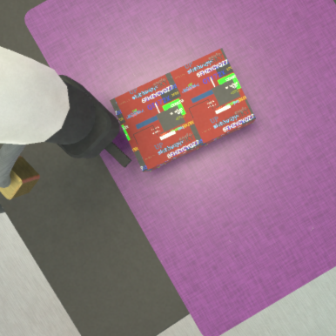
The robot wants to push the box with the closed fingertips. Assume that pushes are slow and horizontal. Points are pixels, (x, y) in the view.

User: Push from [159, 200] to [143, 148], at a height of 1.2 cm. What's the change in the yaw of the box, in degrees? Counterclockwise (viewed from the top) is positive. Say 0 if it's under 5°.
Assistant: -21
